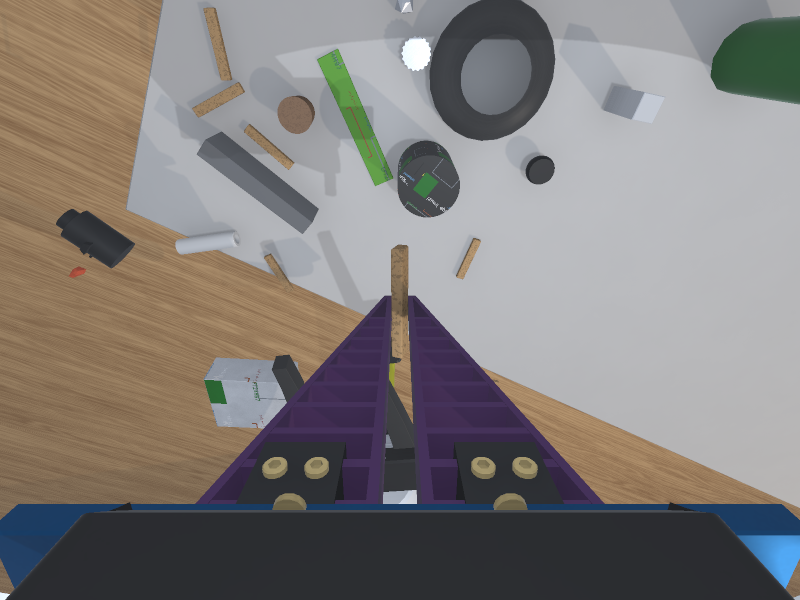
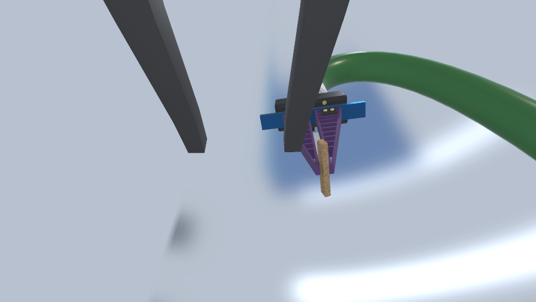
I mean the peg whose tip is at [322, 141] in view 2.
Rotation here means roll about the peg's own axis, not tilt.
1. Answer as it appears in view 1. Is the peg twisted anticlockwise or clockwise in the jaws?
clockwise
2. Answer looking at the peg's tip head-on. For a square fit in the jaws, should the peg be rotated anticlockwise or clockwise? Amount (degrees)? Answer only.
20 degrees clockwise
